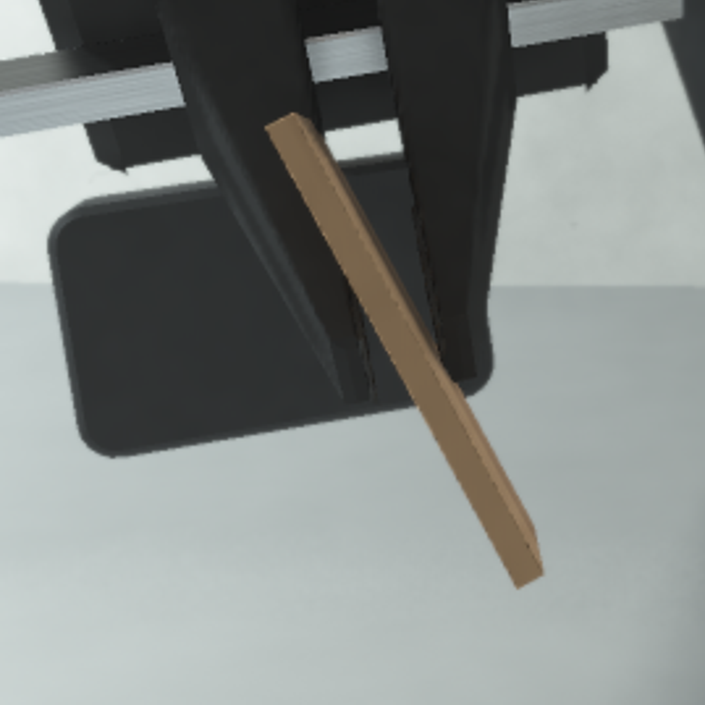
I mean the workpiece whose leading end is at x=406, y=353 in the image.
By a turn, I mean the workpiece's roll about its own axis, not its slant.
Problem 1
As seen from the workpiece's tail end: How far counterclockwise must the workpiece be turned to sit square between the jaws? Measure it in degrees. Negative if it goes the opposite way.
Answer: 17
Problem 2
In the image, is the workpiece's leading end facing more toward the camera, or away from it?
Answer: Toward
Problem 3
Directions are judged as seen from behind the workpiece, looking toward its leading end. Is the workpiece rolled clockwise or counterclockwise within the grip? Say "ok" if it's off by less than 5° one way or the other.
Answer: Clockwise
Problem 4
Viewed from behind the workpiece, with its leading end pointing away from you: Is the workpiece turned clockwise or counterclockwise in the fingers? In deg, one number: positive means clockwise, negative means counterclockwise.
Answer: 17
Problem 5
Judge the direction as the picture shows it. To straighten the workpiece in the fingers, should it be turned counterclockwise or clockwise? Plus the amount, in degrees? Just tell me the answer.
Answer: Clockwise, 17°
